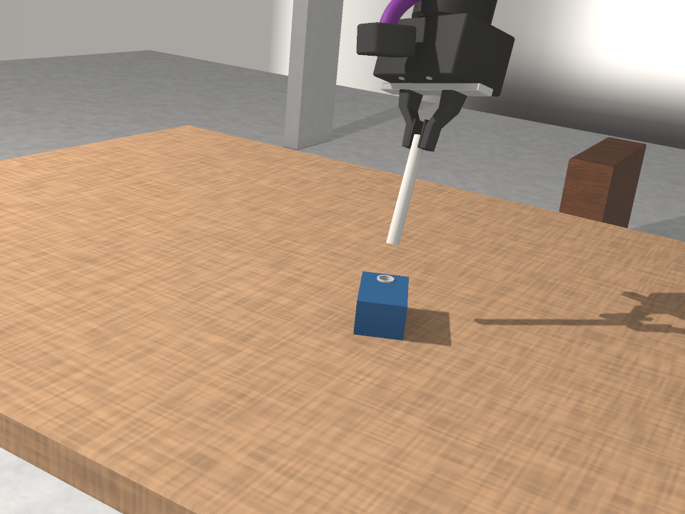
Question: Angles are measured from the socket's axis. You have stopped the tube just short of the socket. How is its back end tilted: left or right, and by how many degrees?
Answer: Right, 7.8°

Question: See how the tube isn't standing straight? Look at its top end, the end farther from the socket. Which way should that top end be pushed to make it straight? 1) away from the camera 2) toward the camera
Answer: 2

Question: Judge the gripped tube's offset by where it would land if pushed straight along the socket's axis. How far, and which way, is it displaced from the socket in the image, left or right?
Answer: 2.2 mm right
